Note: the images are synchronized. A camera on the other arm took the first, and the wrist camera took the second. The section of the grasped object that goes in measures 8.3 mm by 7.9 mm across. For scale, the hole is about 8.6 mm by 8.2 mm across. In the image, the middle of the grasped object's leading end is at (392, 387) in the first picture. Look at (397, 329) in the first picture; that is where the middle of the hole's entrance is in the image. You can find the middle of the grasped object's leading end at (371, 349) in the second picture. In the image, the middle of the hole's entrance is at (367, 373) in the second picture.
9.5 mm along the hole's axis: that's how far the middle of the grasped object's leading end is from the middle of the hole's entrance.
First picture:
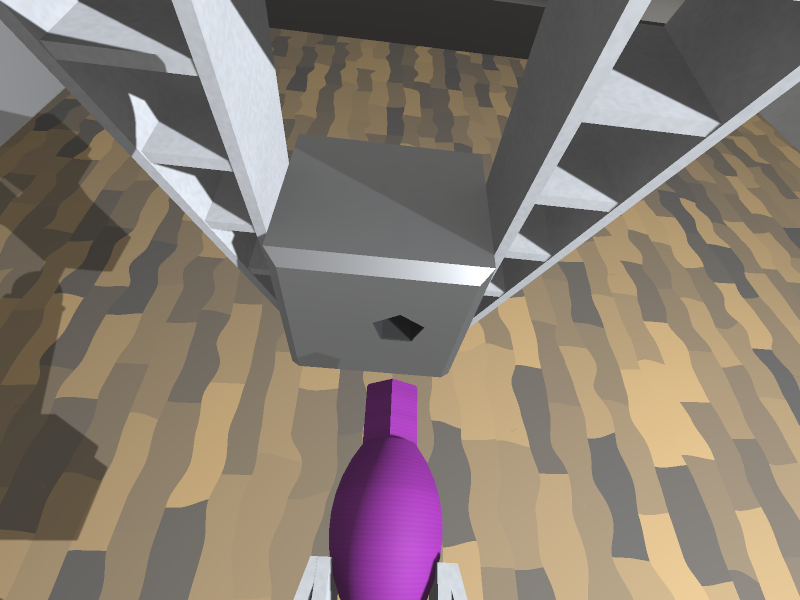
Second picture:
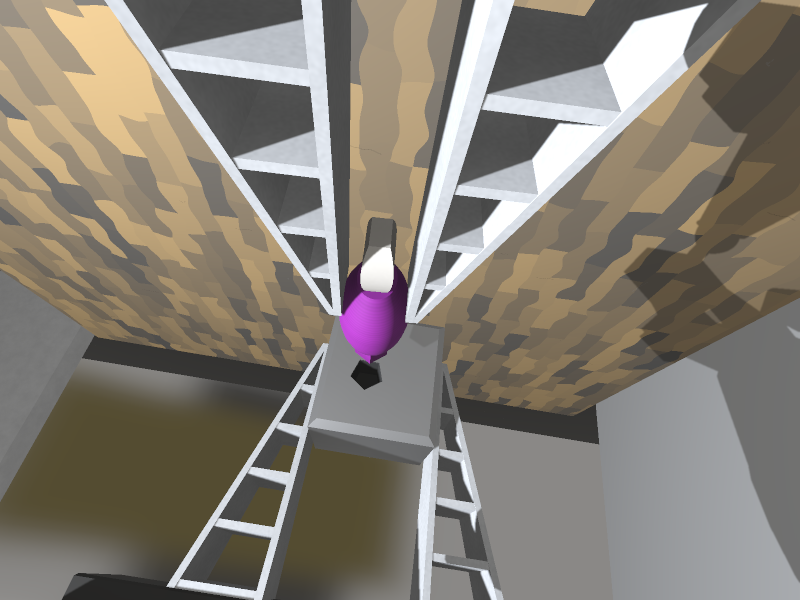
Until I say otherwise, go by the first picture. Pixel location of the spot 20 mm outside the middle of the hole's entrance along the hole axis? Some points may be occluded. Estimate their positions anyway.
(391, 445)

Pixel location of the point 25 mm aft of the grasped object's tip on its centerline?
(384, 563)

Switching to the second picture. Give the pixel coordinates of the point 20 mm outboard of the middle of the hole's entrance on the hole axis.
(370, 343)

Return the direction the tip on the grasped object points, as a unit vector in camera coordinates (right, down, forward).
[-0.10, 0.57, 0.82]

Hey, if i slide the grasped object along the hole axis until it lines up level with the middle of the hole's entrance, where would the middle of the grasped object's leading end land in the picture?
(369, 363)

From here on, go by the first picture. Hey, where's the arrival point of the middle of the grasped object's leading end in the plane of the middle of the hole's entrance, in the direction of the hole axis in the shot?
(395, 338)

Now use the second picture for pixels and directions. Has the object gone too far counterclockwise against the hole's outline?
Yes

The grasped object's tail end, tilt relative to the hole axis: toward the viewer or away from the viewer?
Away

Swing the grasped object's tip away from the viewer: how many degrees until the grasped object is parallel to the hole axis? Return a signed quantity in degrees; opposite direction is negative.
4

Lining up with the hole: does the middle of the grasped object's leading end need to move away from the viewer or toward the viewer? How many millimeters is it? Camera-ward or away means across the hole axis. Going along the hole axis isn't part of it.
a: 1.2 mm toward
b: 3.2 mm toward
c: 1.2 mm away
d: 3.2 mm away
b

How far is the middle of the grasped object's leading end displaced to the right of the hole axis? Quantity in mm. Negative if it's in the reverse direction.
0.4

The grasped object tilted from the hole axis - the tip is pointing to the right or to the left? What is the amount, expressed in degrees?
Right, 1 deg

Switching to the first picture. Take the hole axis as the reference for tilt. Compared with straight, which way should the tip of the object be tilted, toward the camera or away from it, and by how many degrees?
Away from the camera, 4°

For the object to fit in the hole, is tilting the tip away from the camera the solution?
Yes
